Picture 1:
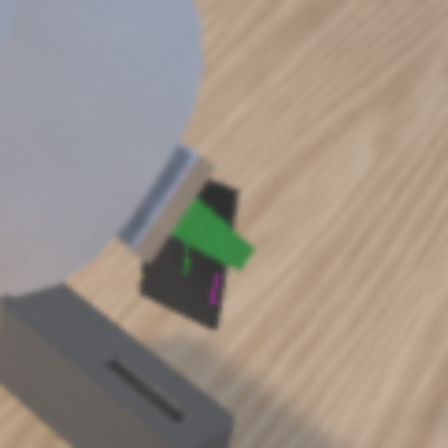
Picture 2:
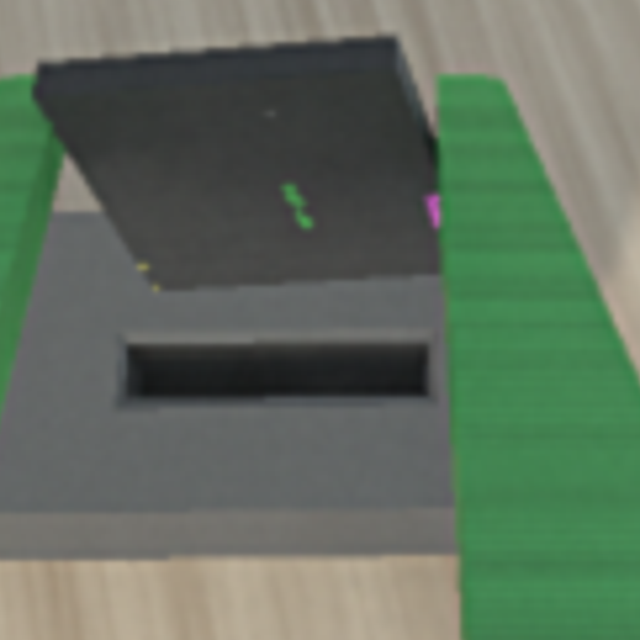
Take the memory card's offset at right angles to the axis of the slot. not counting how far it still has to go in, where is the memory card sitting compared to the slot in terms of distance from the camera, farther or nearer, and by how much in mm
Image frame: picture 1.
nearer, 1 mm

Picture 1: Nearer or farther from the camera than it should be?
nearer

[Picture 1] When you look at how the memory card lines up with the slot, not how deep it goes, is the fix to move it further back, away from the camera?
Yes

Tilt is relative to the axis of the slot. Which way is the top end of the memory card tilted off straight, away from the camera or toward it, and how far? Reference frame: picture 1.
Away from the camera, 13 degrees

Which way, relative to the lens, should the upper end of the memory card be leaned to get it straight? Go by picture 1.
Toward the lens

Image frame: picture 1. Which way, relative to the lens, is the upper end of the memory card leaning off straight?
Away from the lens

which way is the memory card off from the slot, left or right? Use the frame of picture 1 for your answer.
right

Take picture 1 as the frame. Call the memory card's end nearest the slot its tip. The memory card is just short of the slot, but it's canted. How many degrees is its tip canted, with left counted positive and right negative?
-3°

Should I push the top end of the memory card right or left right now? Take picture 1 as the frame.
Right
